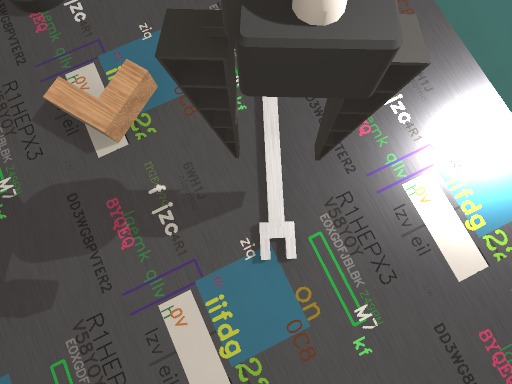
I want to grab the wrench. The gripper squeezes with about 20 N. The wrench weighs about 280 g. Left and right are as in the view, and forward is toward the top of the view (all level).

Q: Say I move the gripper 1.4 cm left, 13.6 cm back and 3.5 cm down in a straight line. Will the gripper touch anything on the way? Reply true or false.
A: false
